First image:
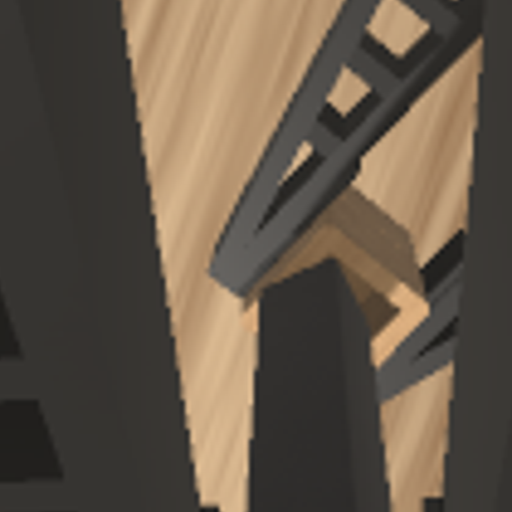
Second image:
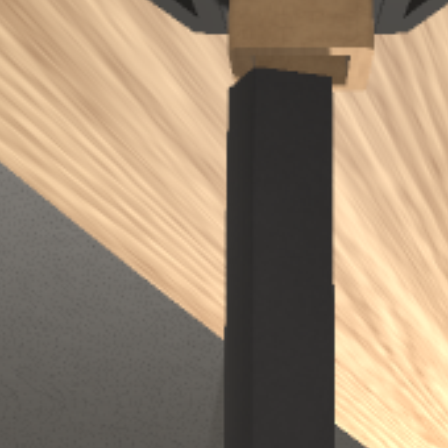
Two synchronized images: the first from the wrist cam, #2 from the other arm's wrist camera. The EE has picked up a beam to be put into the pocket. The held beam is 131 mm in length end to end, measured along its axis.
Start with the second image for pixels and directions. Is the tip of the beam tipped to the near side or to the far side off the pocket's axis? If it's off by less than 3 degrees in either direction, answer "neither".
neither
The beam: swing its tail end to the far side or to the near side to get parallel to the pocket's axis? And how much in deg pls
0 degrees
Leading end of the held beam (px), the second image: [279, 83]
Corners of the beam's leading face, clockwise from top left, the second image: [226, 90], [255, 66], [334, 76], [301, 99]
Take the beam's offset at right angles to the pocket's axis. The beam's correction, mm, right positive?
2.6 mm
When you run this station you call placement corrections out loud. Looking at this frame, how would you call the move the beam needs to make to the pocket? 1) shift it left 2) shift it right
2
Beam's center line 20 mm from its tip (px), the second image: [278, 248]
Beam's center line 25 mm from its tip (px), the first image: [316, 373]
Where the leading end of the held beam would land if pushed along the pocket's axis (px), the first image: [314, 305]
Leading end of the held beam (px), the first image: [314, 308]
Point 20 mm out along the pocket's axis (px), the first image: [338, 365]
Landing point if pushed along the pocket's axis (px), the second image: [279, 72]
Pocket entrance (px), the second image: [300, 70]
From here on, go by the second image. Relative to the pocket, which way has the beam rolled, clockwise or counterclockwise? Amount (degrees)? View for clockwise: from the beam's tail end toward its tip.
23 degrees clockwise
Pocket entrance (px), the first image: [334, 314]
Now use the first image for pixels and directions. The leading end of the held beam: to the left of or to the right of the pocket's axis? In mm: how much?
2.3 mm left
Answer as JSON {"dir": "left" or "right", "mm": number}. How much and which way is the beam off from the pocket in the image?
{"dir": "left", "mm": 2.3}
